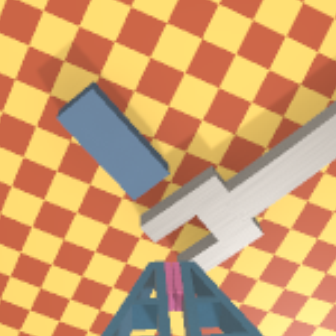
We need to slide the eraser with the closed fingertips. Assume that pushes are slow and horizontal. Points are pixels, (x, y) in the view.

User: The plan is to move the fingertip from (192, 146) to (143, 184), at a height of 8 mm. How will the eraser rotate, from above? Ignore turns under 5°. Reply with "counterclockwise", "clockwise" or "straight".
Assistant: clockwise
